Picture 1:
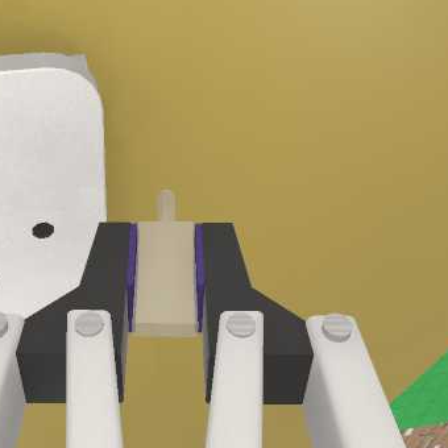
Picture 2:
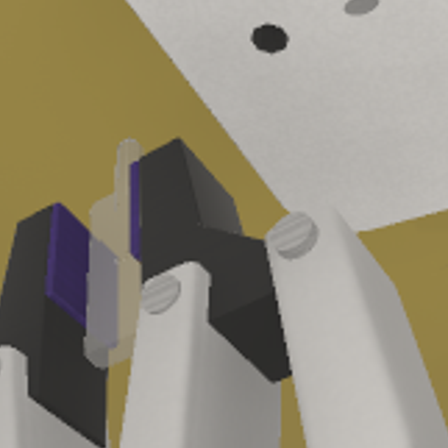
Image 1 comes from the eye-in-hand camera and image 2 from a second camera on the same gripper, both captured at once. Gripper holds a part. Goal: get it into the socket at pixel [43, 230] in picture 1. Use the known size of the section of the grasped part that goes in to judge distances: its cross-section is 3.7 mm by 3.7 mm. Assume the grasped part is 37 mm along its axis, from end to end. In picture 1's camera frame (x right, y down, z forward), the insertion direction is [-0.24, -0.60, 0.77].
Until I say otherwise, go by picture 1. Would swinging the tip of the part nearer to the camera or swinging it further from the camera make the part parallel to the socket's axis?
Nearer

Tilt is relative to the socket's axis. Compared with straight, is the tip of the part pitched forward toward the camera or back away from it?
The tip is pitched back away from the camera.

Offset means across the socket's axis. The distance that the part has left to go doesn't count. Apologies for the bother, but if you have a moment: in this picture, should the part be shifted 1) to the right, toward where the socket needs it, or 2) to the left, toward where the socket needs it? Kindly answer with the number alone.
2

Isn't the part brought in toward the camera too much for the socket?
Yes

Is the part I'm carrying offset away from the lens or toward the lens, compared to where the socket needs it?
It's offset toward the lens.
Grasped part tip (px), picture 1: (166, 194)
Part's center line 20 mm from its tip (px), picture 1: (165, 259)
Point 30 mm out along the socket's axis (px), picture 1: (56, 343)
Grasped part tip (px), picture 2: (130, 144)
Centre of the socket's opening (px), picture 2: (269, 38)
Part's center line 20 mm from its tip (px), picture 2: (130, 243)
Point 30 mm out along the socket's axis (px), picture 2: (239, 216)
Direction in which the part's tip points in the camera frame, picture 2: [0.00, -0.59, 0.81]
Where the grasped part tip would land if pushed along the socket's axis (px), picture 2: (132, 135)
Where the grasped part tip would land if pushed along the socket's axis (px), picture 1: (164, 188)
